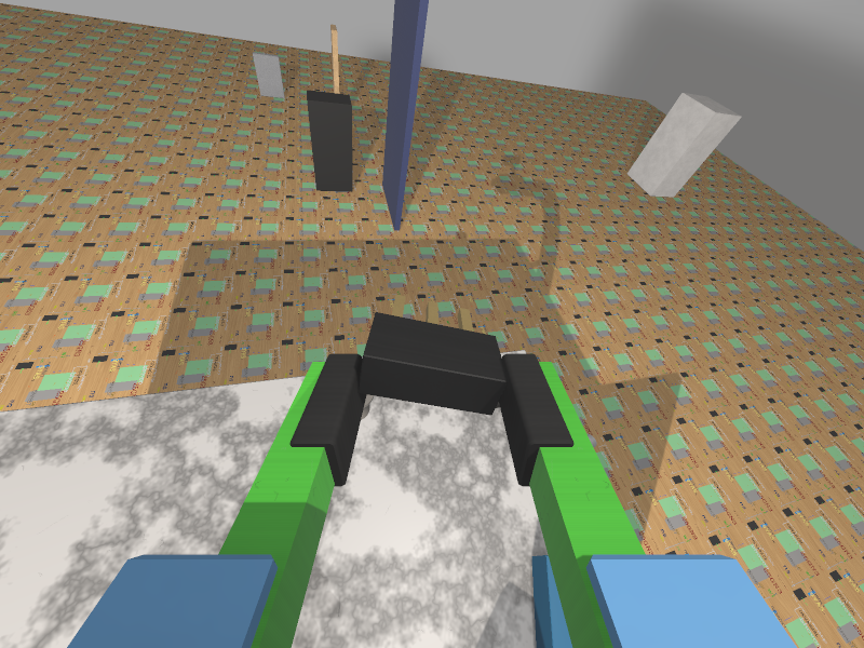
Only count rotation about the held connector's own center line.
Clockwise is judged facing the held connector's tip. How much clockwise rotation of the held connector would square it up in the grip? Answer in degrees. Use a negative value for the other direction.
13.4
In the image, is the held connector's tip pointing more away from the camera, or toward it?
Away
